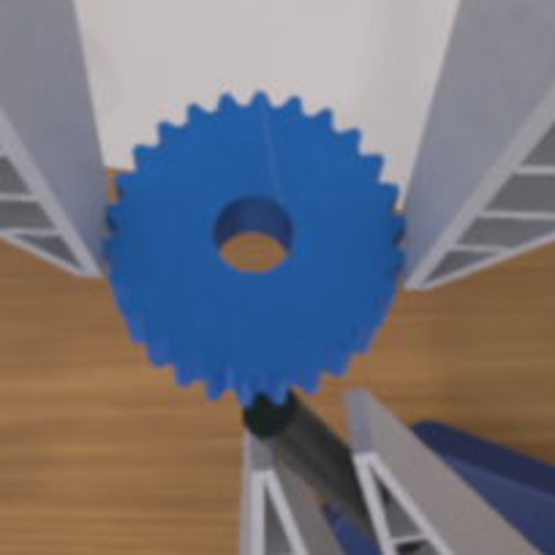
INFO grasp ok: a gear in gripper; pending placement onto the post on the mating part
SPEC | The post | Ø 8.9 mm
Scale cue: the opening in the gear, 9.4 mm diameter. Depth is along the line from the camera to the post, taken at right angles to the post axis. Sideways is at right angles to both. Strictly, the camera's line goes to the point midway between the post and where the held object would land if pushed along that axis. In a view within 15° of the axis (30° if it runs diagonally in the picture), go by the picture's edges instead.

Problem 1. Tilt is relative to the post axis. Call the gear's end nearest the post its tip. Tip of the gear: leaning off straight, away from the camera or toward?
Away
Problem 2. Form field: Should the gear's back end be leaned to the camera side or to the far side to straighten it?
The back end should be leaned 28° to the far side.
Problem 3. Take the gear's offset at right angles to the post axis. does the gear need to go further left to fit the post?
yes
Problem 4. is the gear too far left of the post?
no
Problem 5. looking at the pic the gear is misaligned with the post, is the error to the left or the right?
to the right
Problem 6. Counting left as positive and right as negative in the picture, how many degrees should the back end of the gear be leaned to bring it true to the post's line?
9°
